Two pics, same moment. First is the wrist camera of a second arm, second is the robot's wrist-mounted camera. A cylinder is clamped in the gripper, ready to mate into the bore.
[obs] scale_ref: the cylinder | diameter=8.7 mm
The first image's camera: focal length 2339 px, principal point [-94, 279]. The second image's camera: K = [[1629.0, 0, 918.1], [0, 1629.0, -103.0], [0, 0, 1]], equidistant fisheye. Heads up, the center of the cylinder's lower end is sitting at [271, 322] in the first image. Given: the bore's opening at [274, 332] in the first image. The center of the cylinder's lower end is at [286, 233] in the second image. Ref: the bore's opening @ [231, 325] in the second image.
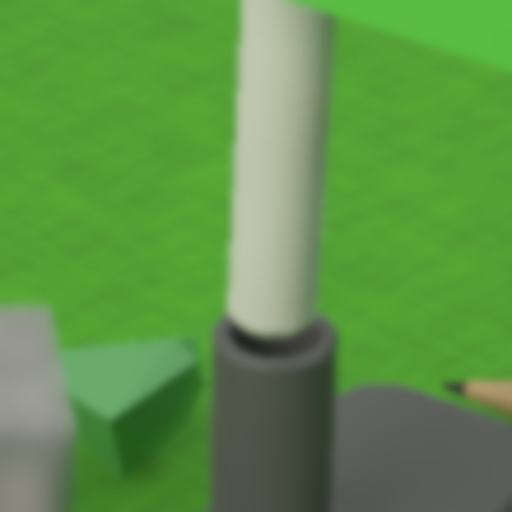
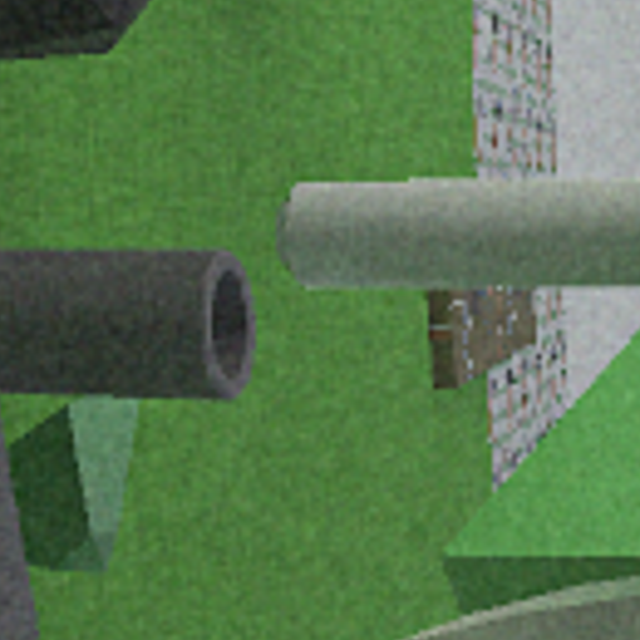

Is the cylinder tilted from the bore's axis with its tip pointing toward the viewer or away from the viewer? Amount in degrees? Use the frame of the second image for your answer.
away, 1 degree
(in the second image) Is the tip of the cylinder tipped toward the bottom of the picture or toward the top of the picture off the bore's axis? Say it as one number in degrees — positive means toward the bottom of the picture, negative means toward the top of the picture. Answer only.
-1
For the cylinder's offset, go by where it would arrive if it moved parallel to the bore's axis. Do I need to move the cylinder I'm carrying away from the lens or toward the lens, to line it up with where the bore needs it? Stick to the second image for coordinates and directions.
I need to move it away from the lens.
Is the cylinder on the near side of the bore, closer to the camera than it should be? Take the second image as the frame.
Yes
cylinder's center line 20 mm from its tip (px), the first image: [282, 145]
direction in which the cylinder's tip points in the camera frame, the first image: [0.03, 0.85, 0.52]
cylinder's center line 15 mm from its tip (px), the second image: [460, 234]
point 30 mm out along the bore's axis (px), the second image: [565, 322]
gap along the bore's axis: 7.9 mm
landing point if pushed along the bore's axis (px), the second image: [200, 234]
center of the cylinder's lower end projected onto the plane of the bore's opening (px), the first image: [270, 388]
